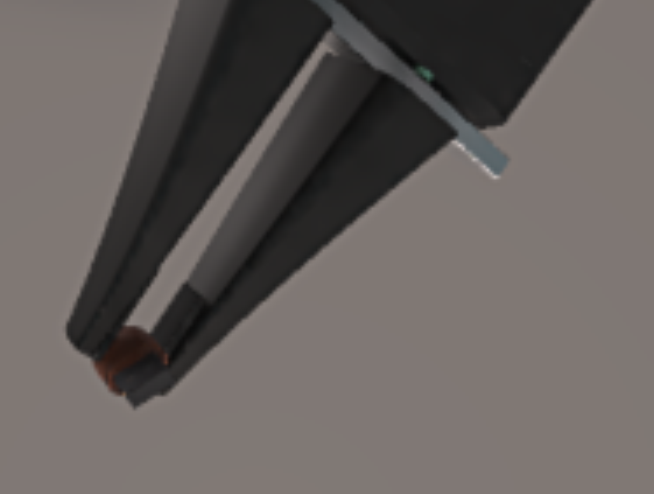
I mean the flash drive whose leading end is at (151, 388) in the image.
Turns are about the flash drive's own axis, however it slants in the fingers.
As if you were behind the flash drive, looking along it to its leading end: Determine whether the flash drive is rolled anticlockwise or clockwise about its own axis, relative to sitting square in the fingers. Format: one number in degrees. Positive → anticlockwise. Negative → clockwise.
+26
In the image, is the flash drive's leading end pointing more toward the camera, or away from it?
toward
